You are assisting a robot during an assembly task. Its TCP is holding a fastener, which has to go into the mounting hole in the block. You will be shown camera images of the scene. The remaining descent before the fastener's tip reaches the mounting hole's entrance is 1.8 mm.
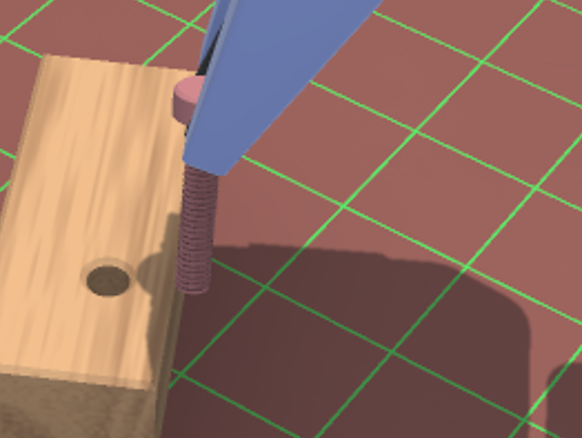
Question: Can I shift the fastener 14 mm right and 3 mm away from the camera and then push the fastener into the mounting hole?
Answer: No. That move goes the wrong way. Tilt the fastener's rear end 17° towards the camera, pivoting on its leading end. Shift the fastener 14 mm left and 3 mm away from the camera. Then push it straight in.
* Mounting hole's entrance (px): x=108, y=276
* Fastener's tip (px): x=192, y=286
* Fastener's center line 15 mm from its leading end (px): x=198, y=206
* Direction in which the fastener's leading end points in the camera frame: [-0.09, 0.90, 0.42]
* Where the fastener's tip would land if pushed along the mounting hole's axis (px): x=191, y=294
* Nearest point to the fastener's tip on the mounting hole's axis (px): x=108, y=269
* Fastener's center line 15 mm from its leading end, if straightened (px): x=196, y=221
